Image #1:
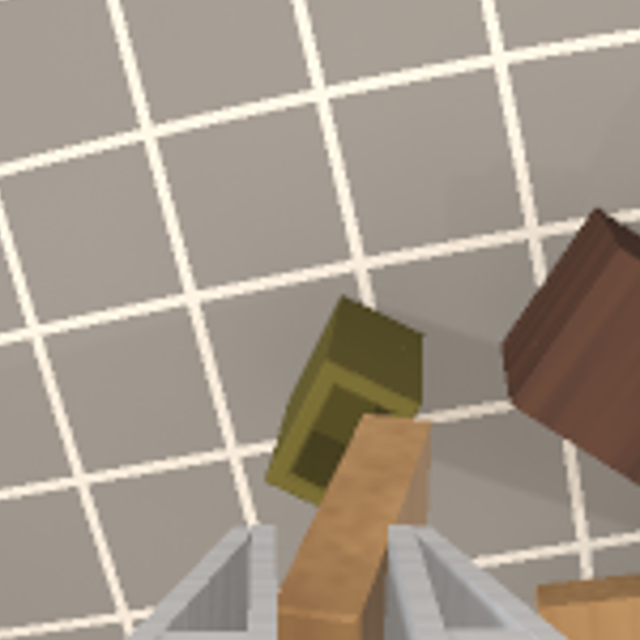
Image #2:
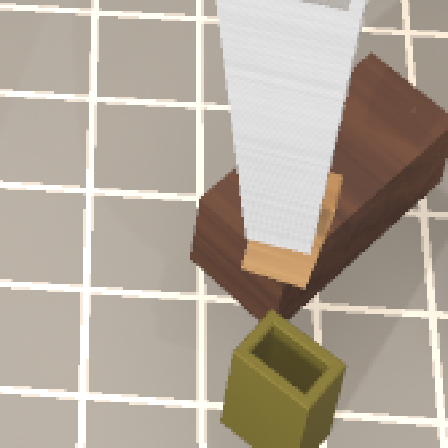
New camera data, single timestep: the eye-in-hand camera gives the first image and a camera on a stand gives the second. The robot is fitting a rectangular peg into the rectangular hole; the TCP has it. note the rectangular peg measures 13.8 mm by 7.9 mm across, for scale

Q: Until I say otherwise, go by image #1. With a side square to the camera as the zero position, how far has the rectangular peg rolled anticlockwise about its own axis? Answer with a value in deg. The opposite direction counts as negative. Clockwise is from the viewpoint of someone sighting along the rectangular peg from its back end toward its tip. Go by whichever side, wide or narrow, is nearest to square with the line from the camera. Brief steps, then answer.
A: Across its tip, its midline runs from (367, 465) to (425, 472)
Square to the camera, that would run from (369, 458) to (424, 479)
So it's rolled about 17° anticlockwise
Answer: 17
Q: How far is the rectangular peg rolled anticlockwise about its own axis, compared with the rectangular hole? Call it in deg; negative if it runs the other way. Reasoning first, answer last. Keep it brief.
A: Across its tip, its midline runs from (367, 465) to (425, 472)
Matched to the rectangular hole, that would run from (370, 455) to (422, 482)
So it's rolled about 24° anticlockwise
Answer: 24
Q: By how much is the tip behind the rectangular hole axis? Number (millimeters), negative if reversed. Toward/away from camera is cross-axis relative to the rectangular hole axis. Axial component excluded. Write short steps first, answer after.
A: Image #1: tip at (396, 468), rectangular hole at (341, 445)
Image #2: tip at (276, 262), rectangular hole at (289, 357)
Let g be the gap along the axis, d the offset away from image #1's camera, and s the offset to the right in image #1
s ≈ 7.3 mm
In image #1 it looks 1.6 mm out along the axis: 0.39 g + 0.92 d - 0.05 s = 1.6
In image #2 it looks 18.2 mm out along the axis: 0.49 g - 0.09 d + 0.87 s = 18.2
Solving: g = 22.8 mm, d = -7.5 mm
Answer: -7.5
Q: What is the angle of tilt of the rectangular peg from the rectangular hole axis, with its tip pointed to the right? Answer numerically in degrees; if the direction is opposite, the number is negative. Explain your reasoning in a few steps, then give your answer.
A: Tip at (396, 468)
30 mm back along its center line: (341, 607)
If it were straight, that would be at (387, 594)
The difference has a component of 43.0 px to the left
At about 10.35 px/mm, that's 43.0 / 10.35 = 4.2 mm
Its back end leans asin(4.2 / 30) = 8° that way, so its tip points to the right
Answer: 8
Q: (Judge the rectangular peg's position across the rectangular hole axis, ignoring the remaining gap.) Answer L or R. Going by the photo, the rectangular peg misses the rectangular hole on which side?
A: R
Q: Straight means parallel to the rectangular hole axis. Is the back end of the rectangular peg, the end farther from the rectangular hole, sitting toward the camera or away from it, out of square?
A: Away from it
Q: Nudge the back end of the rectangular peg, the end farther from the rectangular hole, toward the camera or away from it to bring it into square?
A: Toward the camera
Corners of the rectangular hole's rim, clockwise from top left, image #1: (335, 387), (393, 414), (346, 501), (290, 475)
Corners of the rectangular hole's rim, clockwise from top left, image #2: (274, 323), (328, 365), (305, 392), (250, 350)
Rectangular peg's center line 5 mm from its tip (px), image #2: (280, 253)
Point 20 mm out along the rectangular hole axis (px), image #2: (300, 310)
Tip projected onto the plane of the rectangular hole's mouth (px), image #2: (266, 317)
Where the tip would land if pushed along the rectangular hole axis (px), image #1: (401, 400)
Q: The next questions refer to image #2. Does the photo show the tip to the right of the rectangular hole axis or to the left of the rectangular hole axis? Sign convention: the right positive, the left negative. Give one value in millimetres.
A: -6.7
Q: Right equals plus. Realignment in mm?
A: 6.7 mm
